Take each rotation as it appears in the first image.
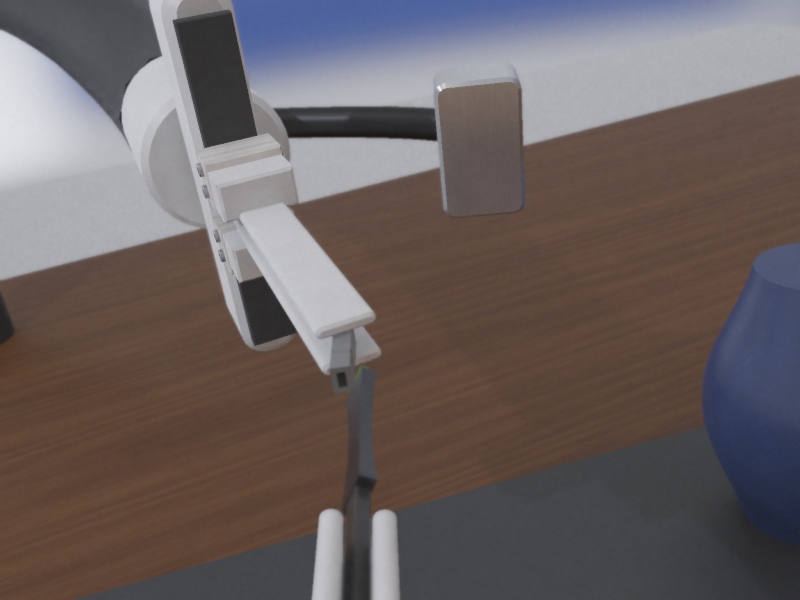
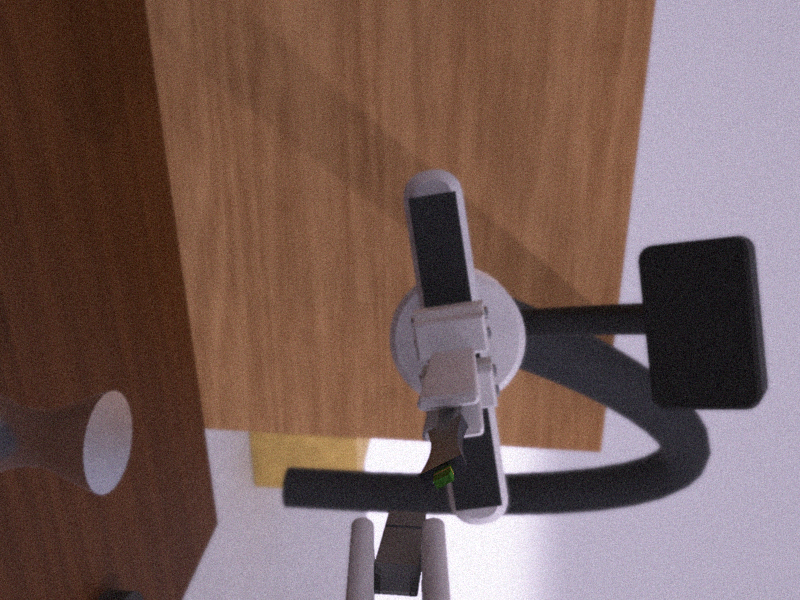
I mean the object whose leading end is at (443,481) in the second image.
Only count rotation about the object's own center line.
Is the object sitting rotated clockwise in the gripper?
yes

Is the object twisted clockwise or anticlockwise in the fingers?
clockwise

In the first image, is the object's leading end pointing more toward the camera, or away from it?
away
